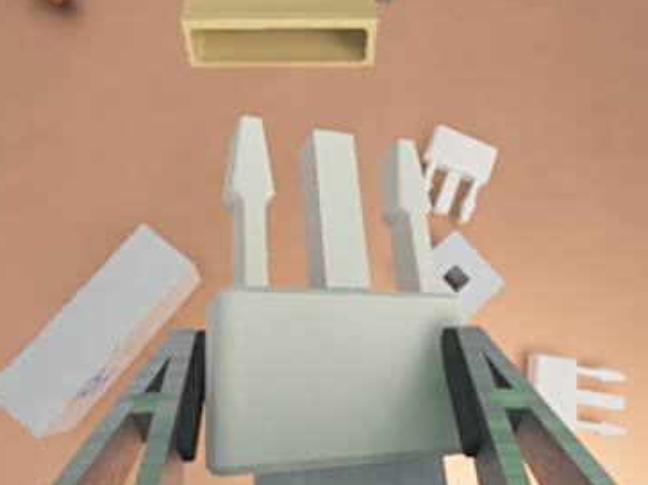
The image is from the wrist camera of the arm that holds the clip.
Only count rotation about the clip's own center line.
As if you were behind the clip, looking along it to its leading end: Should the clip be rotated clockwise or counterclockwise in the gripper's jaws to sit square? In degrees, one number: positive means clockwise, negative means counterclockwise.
-20.4
